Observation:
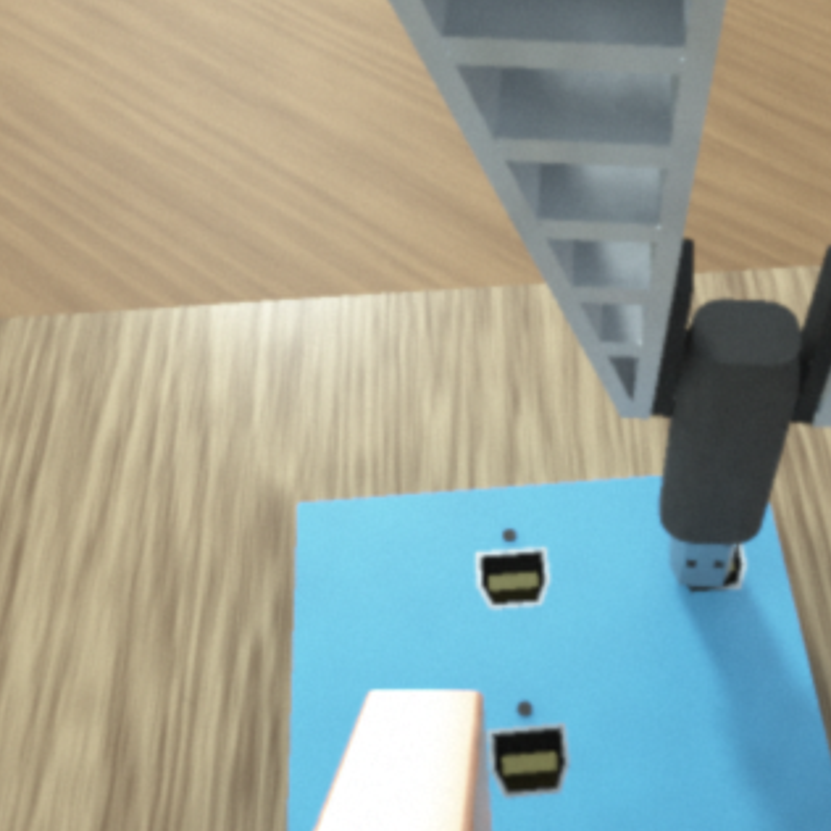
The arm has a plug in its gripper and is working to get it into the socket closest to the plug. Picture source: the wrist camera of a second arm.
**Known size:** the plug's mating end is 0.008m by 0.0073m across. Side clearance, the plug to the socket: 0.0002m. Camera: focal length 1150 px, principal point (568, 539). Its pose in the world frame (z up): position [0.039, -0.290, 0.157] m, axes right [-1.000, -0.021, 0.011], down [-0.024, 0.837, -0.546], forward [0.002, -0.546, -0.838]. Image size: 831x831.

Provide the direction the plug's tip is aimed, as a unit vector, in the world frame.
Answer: [0.00, 0.00, -1.00]

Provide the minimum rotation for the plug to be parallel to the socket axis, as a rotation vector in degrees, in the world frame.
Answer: [0, 0, 0]

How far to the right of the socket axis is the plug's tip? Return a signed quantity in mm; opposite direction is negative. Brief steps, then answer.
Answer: Tip at (699, 563), socket at (710, 562)
Gap along the axis ≈ 1.5 mm
Pushed straight in, it lands at (698, 569)
Its miss has a component of 10.1 px to the left
Scale that way ≈ 7.56 px/mm
Offset = 10.1 / 7.56 = 1.3 mm
Final answer: -1.3

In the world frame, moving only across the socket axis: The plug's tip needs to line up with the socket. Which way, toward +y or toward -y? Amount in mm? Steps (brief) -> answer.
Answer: Move to the right ≈ 1.3 mm, along [-0.98, 0.22, 0.00]
Move away from the viewer ≈ 1.5 mm, along [-0.22, -0.98, 0.00]
y: 1.3 × 0.22 + 1.5 × -0.98 = -1.2 mm
Final answer: -y, 1.2 mm

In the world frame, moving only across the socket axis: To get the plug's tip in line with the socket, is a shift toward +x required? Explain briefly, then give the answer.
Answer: Move to the right ≈ 1.3 mm, along [-0.98, 0.22, 0.00]
Move away from the viewer ≈ 1.5 mm, along [-0.22, -0.98, 0.00]
x: 1.3 × -0.98 + 1.5 × -0.22 = -1.6 mm
Final answer: no

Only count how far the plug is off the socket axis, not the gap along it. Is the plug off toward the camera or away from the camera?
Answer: toward the camera

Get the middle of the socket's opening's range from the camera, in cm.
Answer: 15.5 cm

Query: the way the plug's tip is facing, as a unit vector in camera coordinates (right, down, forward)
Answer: [-0.01, 0.55, 0.84]
